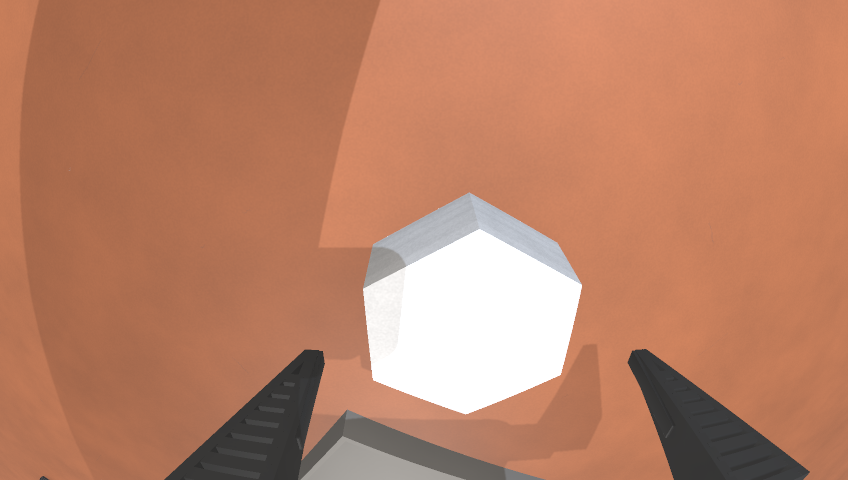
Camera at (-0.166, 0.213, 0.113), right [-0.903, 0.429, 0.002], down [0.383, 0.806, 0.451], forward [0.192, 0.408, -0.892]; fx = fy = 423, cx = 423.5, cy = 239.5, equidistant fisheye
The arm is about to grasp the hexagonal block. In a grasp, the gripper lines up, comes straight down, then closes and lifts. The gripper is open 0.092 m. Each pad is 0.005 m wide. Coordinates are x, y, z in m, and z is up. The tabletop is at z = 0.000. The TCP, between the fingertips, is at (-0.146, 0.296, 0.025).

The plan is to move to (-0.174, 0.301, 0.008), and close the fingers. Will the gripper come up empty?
Yes
